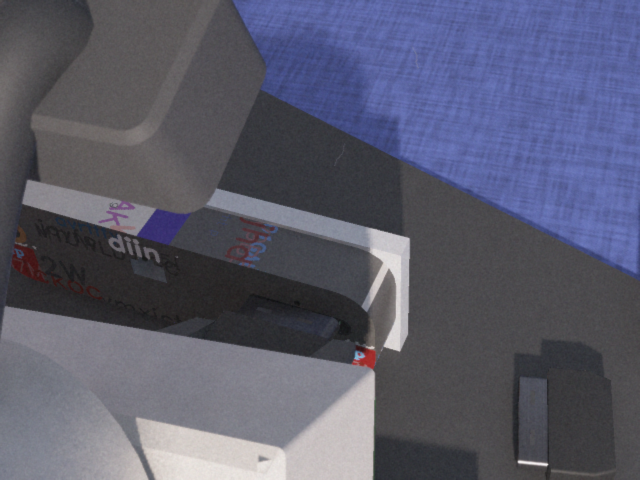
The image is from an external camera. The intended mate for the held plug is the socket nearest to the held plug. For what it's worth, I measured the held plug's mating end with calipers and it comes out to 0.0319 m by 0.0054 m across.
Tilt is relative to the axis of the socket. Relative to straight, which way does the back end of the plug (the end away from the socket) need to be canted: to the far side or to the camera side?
Camera side
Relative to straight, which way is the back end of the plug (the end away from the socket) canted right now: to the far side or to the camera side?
Far side
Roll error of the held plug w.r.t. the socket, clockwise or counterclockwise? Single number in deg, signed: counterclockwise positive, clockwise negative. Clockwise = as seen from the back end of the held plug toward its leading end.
10
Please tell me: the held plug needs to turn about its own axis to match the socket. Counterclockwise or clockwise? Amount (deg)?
10° clockwise
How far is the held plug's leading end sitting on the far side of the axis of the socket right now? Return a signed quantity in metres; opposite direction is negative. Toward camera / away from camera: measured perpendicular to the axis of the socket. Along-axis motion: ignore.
-0.0042
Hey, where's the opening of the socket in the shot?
(298, 314)
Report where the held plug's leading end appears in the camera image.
(293, 312)
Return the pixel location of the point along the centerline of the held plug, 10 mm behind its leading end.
(276, 336)
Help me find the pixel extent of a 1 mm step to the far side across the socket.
1.9
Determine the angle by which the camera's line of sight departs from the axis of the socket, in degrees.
55
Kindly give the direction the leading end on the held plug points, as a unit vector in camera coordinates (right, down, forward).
[0.48, -0.65, 0.59]
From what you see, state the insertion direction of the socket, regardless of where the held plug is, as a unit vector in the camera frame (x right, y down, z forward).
[0.39, -0.68, 0.63]
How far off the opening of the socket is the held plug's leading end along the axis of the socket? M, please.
0.0032 m
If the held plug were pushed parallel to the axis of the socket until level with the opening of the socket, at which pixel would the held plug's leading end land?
(297, 304)
